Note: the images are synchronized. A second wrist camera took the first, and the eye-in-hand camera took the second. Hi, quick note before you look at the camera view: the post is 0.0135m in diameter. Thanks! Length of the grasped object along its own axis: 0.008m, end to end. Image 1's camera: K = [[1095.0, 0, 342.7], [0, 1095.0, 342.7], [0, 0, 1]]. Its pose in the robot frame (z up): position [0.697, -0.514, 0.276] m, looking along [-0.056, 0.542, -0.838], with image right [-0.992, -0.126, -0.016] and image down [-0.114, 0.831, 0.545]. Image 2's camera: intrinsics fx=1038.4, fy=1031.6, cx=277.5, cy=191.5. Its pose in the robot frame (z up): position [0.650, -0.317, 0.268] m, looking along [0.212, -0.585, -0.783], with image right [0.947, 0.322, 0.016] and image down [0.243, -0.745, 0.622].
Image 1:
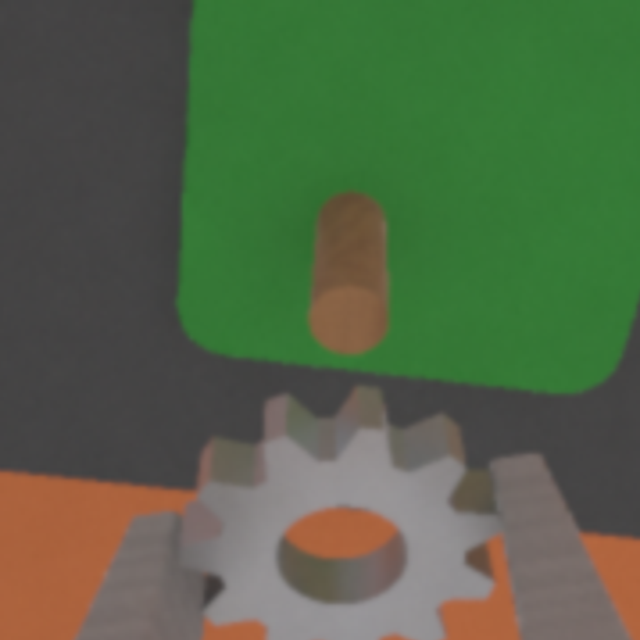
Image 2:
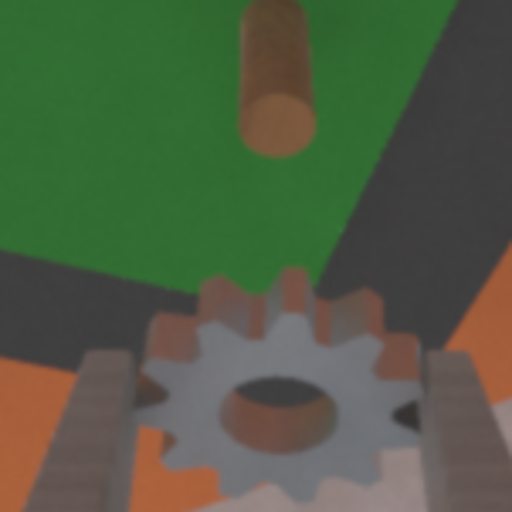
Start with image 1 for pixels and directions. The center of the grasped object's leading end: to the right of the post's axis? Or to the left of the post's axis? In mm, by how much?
0.6 mm left
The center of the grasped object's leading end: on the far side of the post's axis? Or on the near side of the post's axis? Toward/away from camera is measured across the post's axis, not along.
Near side
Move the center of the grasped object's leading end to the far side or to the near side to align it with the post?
Far side
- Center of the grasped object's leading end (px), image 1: (340, 512)
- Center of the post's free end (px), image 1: (349, 320)
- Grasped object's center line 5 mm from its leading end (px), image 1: (341, 538)
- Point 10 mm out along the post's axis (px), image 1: (348, 353)
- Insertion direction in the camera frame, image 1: [0.02, -0.54, 0.84]
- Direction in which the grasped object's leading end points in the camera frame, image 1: [-0.03, -0.54, 0.84]
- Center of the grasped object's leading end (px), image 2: (280, 370)
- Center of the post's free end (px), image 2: (277, 126)
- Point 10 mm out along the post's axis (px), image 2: (278, 159)
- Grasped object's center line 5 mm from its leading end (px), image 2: (279, 398)
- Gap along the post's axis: 53.3 mm
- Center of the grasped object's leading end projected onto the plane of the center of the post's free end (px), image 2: (275, 146)
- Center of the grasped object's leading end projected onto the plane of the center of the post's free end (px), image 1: (345, 298)
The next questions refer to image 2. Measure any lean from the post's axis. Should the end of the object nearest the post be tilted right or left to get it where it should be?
left
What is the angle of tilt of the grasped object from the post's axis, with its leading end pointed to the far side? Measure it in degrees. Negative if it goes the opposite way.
0
